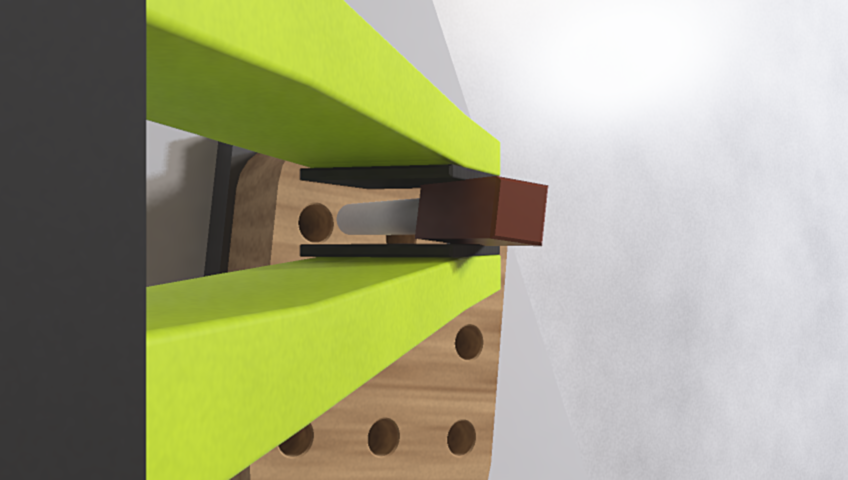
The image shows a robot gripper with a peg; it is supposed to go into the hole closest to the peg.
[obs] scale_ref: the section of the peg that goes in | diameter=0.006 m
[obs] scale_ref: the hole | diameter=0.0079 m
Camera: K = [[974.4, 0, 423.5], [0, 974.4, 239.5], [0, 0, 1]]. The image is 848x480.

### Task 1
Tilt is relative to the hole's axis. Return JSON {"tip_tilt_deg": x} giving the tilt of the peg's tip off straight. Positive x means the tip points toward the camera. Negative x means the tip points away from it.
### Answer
{"tip_tilt_deg": -10}
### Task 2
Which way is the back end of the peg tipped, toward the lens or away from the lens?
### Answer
Toward the lens
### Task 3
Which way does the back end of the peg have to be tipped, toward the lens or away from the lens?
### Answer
Away from the lens
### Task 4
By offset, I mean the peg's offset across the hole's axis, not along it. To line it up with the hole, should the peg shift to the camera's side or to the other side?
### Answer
the other side
